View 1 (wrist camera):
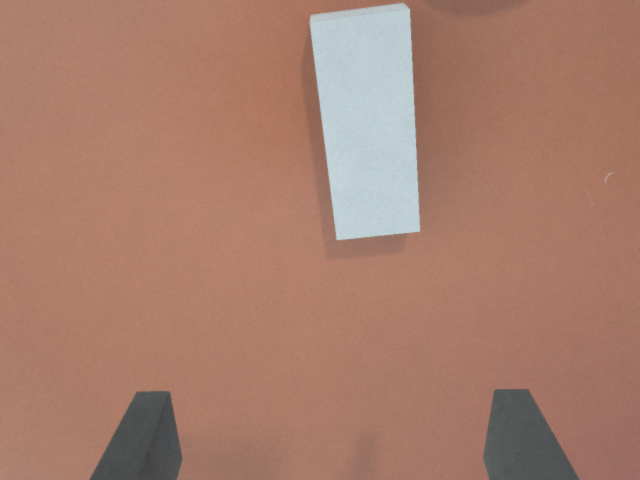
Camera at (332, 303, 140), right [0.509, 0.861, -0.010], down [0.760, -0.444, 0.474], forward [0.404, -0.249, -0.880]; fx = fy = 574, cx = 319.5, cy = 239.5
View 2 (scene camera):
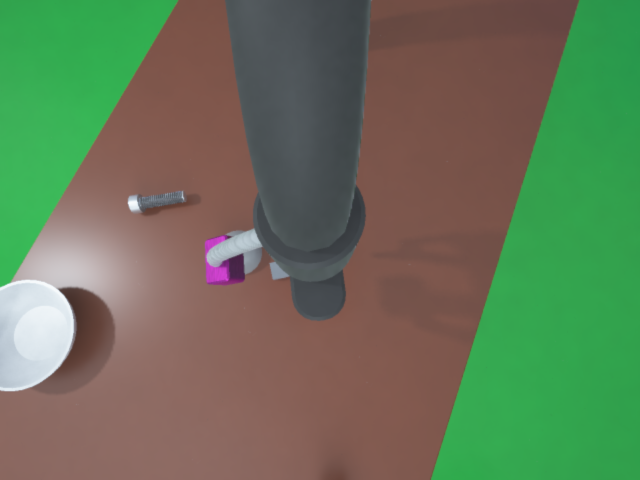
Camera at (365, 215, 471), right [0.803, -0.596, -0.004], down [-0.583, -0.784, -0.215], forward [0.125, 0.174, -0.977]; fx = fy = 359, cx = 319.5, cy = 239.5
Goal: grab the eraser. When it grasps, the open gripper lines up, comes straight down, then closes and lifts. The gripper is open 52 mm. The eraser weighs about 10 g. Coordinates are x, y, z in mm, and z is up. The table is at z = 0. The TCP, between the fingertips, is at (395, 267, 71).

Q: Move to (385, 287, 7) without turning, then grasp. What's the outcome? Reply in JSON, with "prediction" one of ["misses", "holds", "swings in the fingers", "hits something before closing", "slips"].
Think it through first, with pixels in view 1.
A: Open fingertips: (273, 175) and (482, 173)
Their height above the table: 7 mm
Way in: clear.
The fingers overlap it by 5 mm from their tips.
Width at the pads: 22 mm
Once gripped, the pads press on it head-on.
Weight: about 10 g
Center of mass: (368, 128), 12 mm horizontally from the middle of where it's gripped
The pads can hold that.
Answer: {"prediction": "holds"}

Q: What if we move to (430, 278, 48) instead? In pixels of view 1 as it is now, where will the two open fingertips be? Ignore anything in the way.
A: (333, 429) and (567, 428)

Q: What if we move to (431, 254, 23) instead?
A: (257, 393) and (449, 392)

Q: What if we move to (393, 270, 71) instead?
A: (181, 412) and (497, 411)
